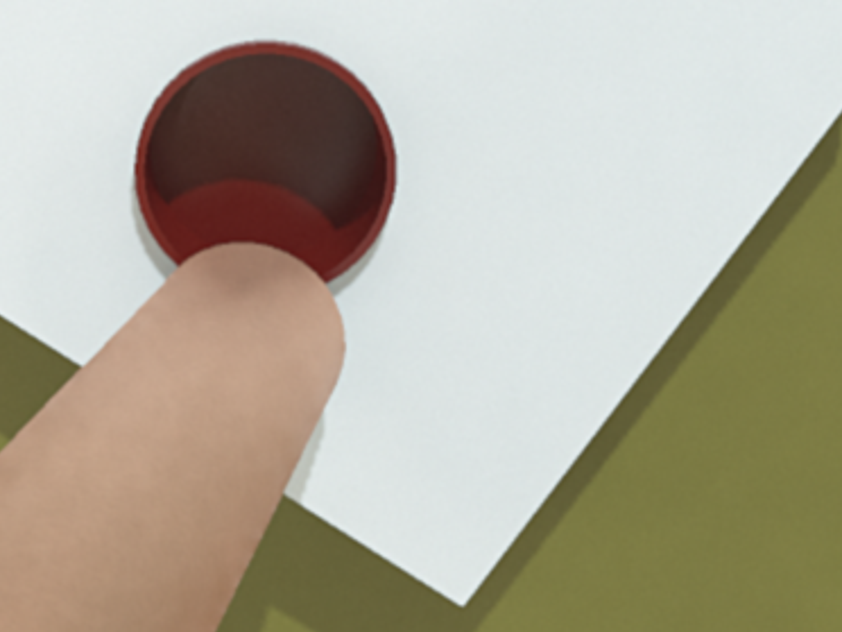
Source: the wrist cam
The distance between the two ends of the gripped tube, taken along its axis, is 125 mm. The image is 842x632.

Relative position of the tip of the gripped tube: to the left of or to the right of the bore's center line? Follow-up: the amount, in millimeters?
2 mm left

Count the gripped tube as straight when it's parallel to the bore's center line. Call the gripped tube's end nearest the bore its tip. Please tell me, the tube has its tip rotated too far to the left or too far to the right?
Too far to the right.

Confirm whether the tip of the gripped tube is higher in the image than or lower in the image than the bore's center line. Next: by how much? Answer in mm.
20 mm lower

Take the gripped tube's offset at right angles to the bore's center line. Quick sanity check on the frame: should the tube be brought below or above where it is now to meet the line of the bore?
Above

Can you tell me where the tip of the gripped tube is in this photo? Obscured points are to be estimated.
(246, 338)

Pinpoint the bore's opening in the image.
(264, 172)

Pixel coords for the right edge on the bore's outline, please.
(386, 176)

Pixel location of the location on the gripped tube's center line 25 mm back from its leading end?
(203, 399)

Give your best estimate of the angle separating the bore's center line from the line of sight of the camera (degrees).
11

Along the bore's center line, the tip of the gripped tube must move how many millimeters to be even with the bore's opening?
Unclear when looking along the axis: roughly 1 to 24 mm. A look from the side would settle it.

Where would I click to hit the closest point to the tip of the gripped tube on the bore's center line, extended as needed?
(264, 181)

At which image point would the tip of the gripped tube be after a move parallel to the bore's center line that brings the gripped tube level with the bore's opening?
(246, 326)
